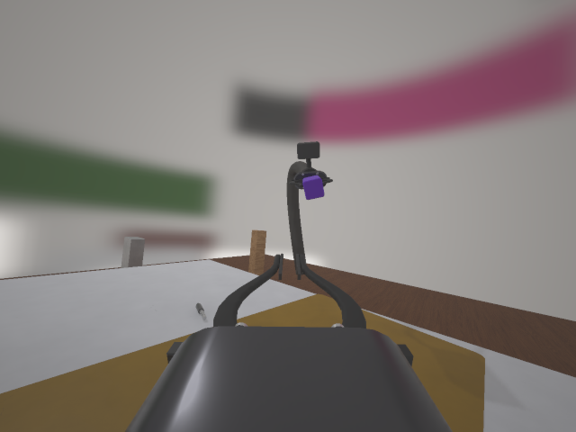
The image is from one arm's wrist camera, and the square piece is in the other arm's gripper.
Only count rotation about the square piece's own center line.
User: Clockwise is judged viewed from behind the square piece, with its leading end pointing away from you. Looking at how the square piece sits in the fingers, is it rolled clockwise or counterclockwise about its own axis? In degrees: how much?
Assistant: 9 deg clockwise
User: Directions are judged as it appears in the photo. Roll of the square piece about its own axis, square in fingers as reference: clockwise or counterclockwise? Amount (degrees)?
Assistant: 9 deg counterclockwise
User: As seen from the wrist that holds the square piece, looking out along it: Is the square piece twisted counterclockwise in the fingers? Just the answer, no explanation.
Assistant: No
